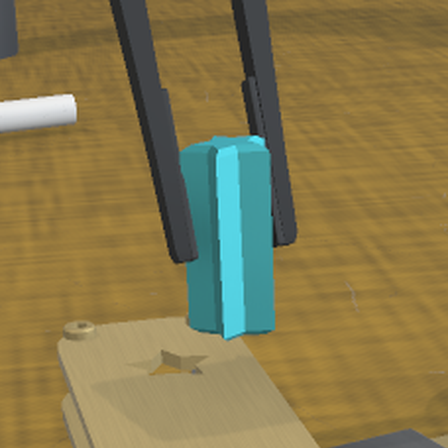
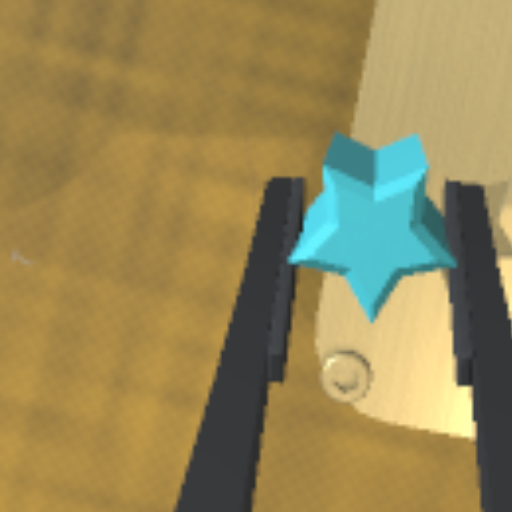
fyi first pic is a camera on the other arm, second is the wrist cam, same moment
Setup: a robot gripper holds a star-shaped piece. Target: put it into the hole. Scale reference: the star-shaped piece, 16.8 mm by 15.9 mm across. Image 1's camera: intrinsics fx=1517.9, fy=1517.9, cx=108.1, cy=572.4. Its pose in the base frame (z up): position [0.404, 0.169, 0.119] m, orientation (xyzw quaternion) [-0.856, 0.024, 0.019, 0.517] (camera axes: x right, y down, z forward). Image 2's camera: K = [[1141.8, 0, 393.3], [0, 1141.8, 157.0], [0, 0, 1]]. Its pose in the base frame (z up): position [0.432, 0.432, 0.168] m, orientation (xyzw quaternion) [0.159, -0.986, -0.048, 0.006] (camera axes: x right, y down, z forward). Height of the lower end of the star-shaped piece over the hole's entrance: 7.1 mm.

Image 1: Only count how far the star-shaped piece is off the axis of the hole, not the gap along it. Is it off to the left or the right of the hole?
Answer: right
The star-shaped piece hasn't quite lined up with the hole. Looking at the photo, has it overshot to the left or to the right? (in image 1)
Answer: It has overshot to the right.
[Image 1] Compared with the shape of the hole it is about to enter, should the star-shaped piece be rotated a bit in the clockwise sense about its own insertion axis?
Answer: Yes
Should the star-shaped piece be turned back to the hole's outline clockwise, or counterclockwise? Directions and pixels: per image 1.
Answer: clockwise
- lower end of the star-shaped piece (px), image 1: [235, 330]
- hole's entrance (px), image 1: [169, 364]
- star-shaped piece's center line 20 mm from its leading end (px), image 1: [231, 227]
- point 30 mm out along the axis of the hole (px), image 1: [163, 212]
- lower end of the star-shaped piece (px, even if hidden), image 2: [375, 186]
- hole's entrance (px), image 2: [461, 225]
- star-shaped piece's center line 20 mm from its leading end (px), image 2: [374, 212]
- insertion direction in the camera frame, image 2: [0.00, -0.10, 1.00]
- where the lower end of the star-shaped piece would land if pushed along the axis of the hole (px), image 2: [376, 180]
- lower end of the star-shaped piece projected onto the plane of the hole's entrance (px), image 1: [236, 364]
